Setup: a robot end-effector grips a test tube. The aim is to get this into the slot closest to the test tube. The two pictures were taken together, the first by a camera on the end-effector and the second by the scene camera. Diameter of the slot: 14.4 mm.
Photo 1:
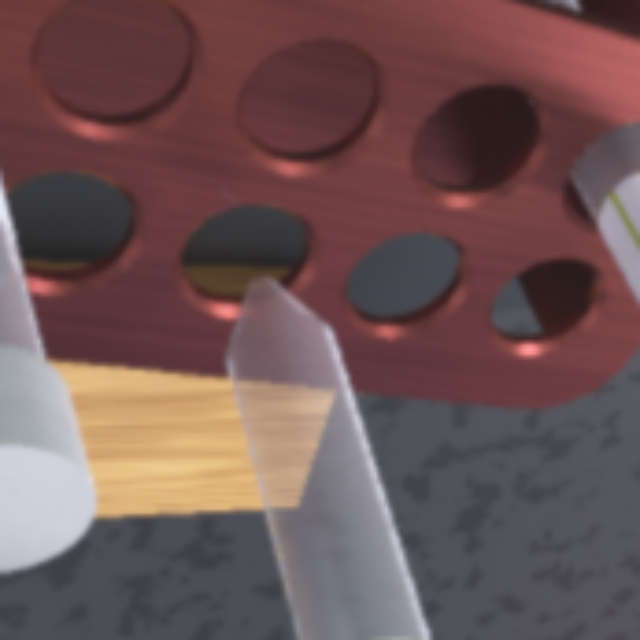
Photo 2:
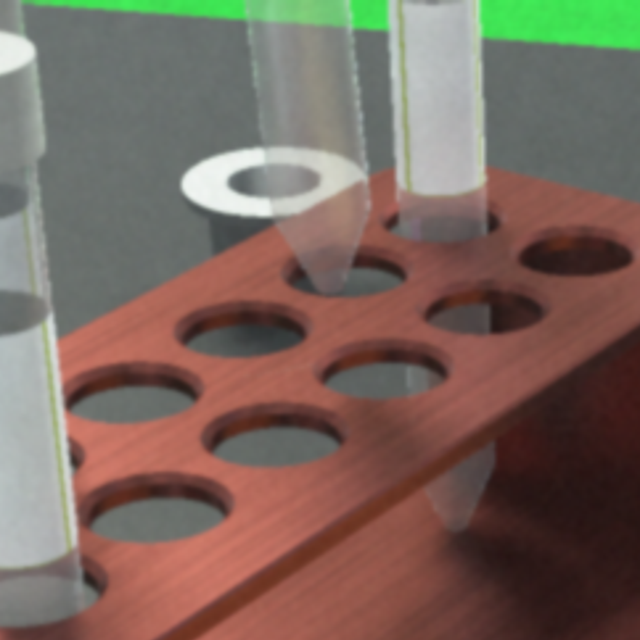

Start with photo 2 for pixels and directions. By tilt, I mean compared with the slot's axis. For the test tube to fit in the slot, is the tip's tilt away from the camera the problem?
Yes
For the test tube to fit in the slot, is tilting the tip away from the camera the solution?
No
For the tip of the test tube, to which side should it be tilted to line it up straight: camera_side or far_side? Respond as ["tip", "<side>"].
["tip", "camera_side"]
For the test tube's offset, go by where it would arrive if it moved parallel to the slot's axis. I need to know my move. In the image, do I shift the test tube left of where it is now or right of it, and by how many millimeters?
Right of it, 5.6 mm
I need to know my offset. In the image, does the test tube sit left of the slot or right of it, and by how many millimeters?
Left of it, 5.6 mm
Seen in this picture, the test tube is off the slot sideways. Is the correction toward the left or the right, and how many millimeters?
Toward the right, 5.6 mm
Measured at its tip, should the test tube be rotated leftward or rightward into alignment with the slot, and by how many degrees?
Leftward, 3°
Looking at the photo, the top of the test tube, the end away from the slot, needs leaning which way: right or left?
right
